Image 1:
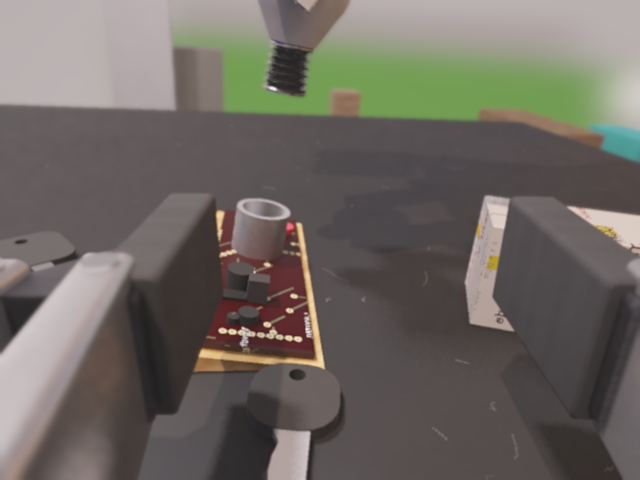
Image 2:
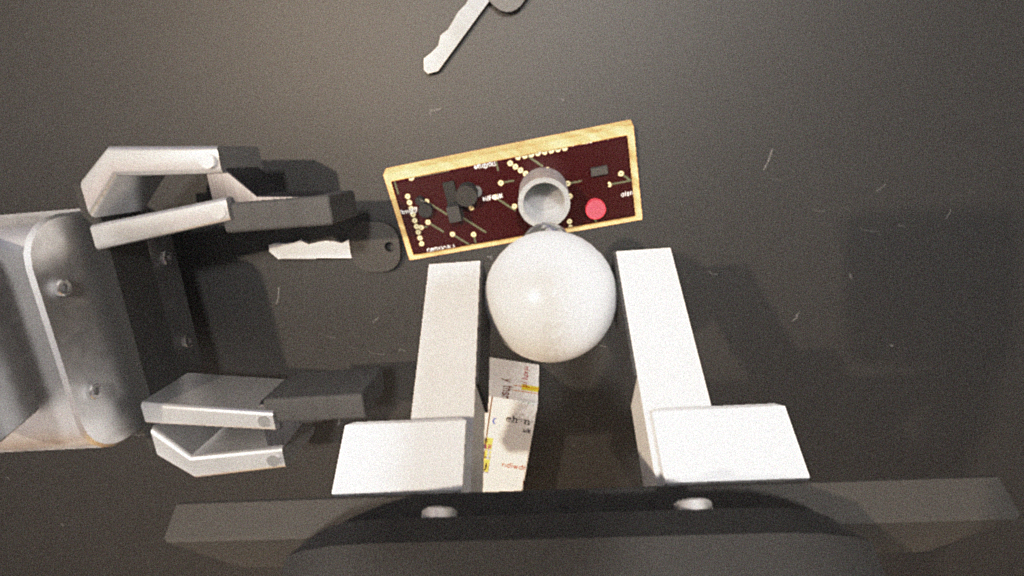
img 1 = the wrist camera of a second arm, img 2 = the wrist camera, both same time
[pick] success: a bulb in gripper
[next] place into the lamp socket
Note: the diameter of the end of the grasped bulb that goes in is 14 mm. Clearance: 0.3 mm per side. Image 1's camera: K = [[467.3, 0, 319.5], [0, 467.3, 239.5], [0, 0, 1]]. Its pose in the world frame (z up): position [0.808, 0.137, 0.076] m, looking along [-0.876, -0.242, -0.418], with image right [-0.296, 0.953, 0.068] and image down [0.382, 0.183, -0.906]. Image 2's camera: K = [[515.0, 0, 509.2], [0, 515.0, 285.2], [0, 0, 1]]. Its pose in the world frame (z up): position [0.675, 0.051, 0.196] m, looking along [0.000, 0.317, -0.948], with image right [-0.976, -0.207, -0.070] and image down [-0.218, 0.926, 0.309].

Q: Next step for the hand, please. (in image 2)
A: It's lined up and straight, so slide it straight in.

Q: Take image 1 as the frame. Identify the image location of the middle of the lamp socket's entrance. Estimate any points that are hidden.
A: (264, 208)

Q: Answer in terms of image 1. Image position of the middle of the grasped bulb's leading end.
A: (284, 91)

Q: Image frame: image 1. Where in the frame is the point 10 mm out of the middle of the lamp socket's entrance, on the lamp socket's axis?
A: (268, 181)

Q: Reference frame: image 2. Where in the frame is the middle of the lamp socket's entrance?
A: (544, 203)

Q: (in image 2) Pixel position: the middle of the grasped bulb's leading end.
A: (546, 244)

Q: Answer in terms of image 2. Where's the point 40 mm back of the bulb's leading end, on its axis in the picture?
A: (551, 315)

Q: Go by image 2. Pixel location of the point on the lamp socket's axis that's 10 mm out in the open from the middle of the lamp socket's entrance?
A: (544, 212)

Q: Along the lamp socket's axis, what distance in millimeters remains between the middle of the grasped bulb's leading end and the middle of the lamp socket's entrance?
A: 39 mm

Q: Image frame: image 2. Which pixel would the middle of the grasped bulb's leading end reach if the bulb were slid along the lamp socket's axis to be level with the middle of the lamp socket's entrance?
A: (544, 203)

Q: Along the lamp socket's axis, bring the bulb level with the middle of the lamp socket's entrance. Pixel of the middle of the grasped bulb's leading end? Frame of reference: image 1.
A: (264, 208)

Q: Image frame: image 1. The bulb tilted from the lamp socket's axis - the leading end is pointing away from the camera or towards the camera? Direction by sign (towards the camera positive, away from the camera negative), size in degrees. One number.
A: 0
